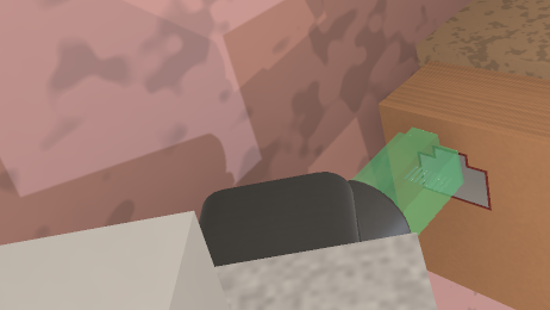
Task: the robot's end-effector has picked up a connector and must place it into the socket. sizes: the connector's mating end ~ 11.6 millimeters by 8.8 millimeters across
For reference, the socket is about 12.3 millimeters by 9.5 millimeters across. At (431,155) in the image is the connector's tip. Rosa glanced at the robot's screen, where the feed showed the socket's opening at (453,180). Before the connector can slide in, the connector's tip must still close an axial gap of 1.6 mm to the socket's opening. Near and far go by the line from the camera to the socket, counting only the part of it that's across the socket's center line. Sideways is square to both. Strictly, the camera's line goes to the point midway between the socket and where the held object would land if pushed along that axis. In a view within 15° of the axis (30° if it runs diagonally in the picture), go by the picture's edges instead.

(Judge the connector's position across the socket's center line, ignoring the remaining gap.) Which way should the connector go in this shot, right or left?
It should go right.

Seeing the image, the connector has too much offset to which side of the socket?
The left

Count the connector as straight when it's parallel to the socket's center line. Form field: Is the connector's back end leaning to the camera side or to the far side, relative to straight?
The back end leans 6° to the far side.

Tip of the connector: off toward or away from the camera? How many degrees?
Toward, 6°

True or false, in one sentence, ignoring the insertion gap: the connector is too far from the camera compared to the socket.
False, it is not too far from the camera.

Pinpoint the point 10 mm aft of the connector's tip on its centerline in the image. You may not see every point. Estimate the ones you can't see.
(395,193)

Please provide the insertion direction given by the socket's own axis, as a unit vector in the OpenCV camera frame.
[0.66, -0.47, 0.59]

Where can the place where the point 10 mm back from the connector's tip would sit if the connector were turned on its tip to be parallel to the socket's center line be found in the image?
(397,190)

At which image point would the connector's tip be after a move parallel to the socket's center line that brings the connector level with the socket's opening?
(436,150)
